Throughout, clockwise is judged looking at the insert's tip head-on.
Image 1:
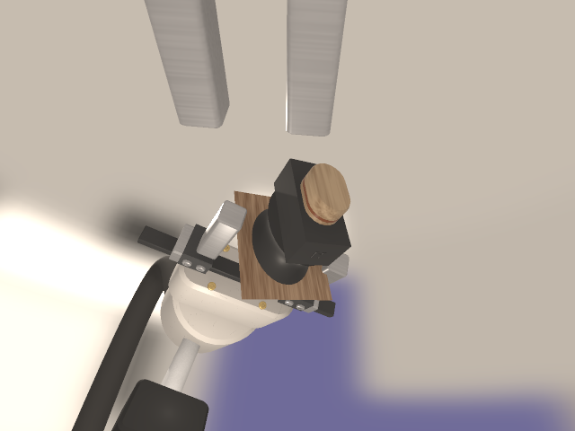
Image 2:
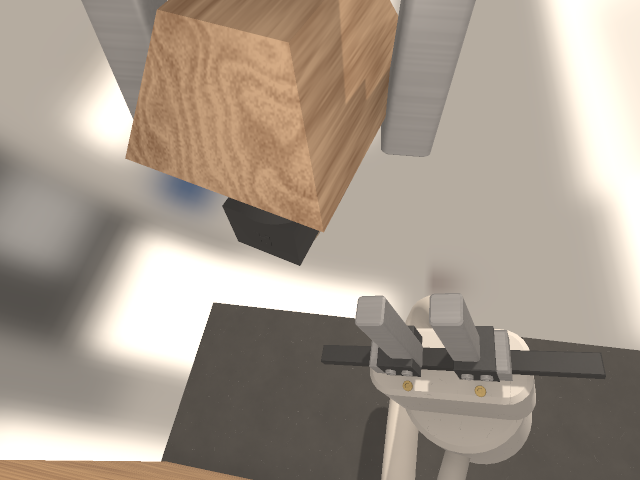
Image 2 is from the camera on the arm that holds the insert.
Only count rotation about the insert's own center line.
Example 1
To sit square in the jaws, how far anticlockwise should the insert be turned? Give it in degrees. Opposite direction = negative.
-19
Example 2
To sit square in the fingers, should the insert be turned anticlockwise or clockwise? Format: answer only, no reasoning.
Clockwise
